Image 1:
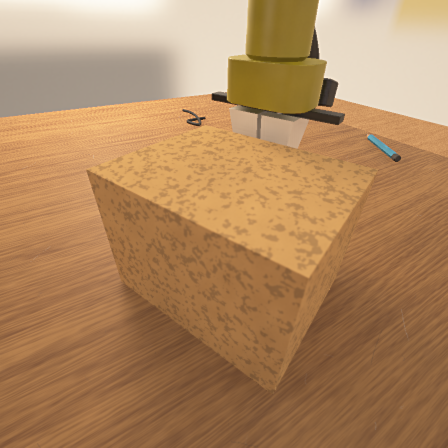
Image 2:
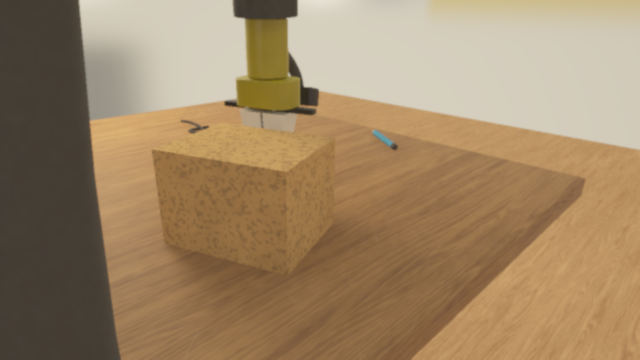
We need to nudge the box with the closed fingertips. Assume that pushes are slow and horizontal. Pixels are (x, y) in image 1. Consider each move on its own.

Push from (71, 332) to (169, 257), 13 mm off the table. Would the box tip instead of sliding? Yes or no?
No

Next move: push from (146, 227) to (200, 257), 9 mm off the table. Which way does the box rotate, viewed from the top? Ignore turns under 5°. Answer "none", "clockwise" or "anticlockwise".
none

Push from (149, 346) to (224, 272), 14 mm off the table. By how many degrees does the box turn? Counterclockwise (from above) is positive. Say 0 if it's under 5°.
0

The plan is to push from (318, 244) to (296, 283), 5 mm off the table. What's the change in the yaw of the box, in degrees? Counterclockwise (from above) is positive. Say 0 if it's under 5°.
-17

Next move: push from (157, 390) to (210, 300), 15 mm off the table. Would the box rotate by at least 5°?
No
